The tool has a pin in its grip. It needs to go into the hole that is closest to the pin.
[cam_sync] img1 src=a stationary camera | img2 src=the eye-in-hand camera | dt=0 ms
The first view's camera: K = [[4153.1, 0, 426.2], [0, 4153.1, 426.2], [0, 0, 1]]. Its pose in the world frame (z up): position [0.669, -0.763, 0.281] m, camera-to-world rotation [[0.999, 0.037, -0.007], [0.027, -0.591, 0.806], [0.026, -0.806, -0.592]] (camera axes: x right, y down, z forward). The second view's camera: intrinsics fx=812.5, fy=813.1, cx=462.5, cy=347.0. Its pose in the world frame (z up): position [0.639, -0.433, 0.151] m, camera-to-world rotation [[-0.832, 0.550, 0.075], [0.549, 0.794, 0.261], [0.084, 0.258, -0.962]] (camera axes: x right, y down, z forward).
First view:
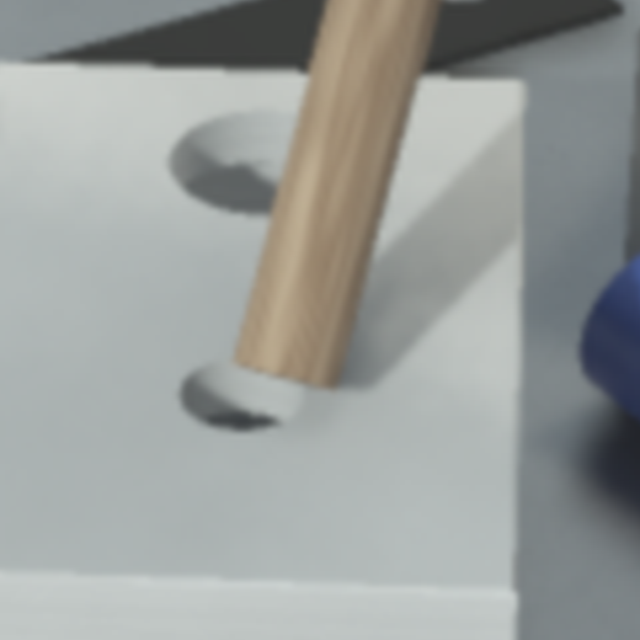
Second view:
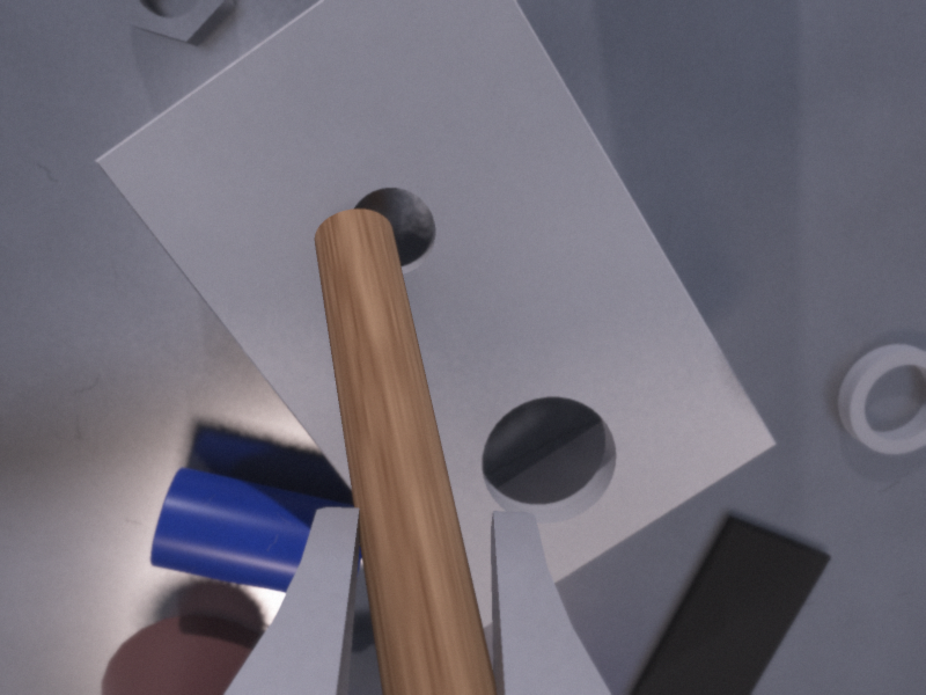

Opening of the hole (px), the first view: (241, 394)
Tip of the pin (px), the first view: (284, 377)
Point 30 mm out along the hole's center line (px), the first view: (241, 144)
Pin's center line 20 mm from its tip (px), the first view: (335, 185)
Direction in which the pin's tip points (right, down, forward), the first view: [-0.26, 0.97, -0.03]
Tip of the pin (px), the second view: (354, 237)
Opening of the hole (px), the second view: (391, 232)
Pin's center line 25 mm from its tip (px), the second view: (382, 386)
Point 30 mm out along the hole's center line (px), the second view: (391, 265)
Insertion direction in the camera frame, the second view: [-0.08, -0.26, 0.96]
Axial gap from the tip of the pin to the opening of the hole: 4 mm
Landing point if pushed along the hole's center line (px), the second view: (355, 233)
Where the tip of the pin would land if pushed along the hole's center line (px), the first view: (283, 411)

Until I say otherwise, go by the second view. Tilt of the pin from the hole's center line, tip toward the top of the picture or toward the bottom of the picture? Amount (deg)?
39° up

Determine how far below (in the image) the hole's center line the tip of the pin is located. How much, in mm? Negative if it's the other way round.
0

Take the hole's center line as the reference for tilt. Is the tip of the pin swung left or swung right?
It's swung left.

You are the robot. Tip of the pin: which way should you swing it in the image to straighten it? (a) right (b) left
a
